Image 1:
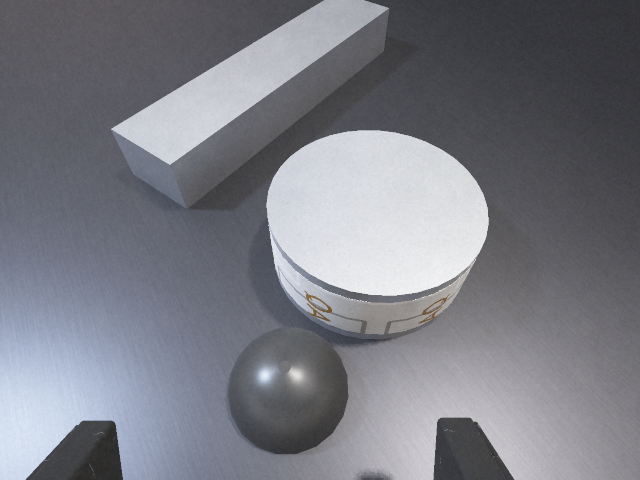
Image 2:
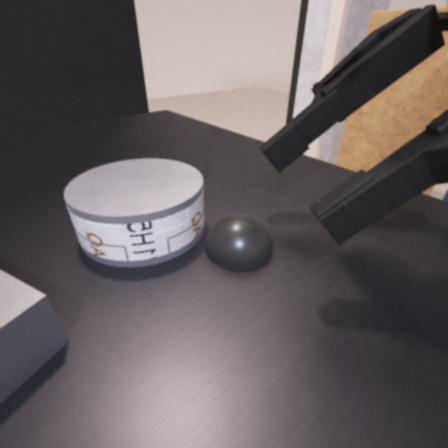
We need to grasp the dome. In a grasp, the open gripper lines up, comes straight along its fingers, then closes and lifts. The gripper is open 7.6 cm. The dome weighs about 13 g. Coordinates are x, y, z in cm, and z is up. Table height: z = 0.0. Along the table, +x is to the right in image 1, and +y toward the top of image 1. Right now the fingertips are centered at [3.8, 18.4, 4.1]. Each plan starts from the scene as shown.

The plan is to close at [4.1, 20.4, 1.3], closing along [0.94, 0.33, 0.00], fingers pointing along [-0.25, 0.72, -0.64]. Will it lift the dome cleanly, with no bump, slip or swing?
No

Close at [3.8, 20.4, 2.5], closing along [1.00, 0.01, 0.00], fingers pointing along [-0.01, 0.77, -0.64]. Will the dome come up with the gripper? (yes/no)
no

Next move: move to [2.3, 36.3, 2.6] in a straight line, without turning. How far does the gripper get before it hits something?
About 5.1 cm
